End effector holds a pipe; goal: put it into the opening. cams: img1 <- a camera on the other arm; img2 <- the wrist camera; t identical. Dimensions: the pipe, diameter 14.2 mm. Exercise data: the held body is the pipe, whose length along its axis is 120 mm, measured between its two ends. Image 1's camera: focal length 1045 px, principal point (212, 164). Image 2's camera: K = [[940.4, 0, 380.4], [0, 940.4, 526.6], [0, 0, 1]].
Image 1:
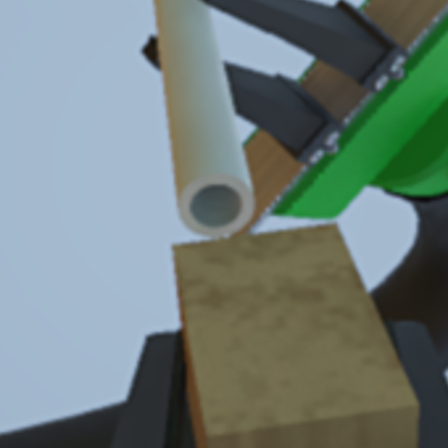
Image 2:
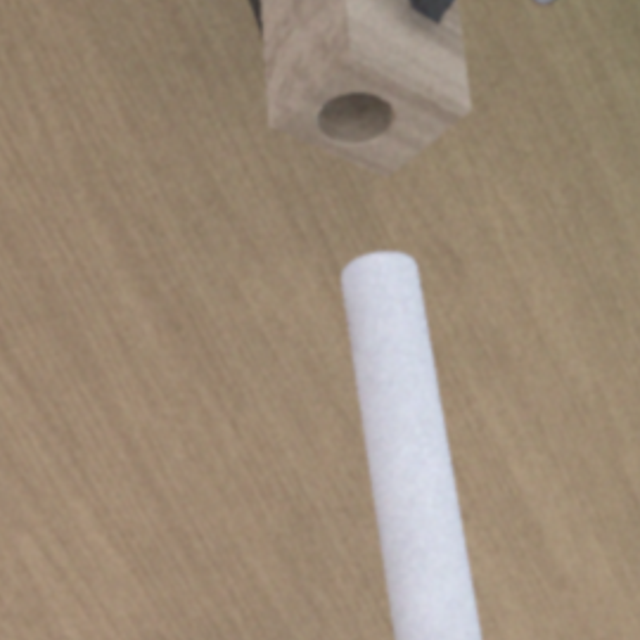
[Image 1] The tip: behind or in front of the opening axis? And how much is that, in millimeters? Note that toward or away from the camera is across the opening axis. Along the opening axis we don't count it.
in front, 3.8 mm

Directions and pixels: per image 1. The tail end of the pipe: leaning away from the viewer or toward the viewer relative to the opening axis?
toward

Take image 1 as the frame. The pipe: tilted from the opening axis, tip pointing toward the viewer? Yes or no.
no

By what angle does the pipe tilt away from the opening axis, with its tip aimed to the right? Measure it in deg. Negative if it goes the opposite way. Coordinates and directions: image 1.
-3

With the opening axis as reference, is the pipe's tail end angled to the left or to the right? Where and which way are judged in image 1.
right

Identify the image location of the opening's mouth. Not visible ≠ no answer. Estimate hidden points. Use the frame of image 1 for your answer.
(252, 323)

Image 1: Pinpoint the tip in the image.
(216, 206)

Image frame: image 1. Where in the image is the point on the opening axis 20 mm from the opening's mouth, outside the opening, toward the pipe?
(233, 253)

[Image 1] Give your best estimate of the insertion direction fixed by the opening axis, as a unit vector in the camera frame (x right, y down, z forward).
[0.13, 0.48, -0.87]

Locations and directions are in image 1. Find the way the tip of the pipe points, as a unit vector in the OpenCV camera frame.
[0.09, 0.52, -0.85]

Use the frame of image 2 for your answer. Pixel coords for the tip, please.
(378, 273)

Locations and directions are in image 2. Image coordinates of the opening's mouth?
(355, 120)

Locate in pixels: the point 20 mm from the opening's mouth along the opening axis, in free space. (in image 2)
(363, 213)

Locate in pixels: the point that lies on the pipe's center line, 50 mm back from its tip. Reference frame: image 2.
(420, 531)

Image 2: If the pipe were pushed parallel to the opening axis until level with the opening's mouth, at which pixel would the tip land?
(365, 131)

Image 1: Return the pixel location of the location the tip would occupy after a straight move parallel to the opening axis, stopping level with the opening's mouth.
(242, 306)
